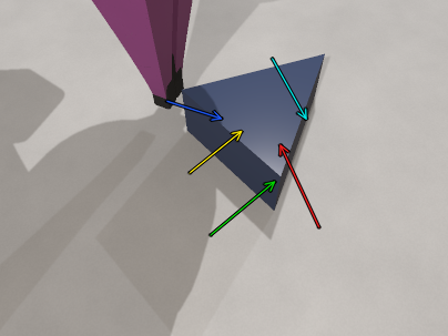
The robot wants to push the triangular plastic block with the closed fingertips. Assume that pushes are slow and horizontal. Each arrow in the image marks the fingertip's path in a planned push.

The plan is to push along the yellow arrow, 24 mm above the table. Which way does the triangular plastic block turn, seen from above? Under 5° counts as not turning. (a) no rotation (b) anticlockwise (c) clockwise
a

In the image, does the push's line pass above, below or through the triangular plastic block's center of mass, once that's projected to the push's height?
Through it

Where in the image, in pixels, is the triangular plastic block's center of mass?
(261, 123)
